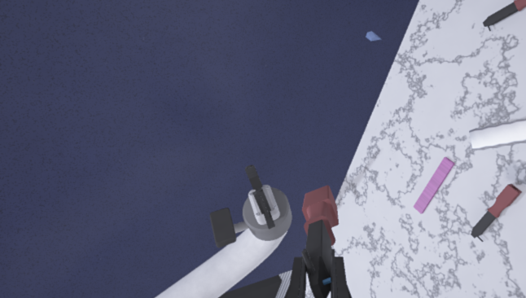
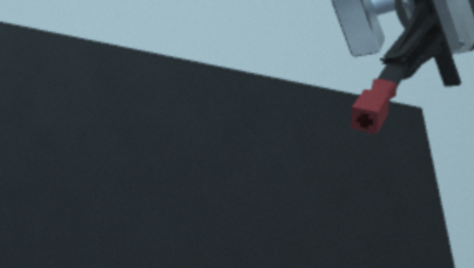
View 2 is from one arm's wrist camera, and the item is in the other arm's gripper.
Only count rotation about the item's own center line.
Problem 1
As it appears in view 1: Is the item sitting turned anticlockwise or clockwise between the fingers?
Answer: anticlockwise
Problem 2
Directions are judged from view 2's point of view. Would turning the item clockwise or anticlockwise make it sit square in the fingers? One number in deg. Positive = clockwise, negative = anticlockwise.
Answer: -22
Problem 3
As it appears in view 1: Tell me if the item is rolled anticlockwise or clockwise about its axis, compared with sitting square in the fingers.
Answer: anticlockwise
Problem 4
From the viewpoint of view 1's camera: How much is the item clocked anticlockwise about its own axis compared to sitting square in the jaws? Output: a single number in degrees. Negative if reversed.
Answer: +22
